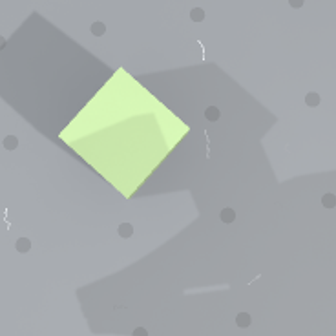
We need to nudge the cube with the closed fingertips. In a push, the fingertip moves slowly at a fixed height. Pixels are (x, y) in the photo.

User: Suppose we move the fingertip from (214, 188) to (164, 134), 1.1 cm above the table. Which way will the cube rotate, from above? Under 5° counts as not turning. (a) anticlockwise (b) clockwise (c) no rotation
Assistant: a
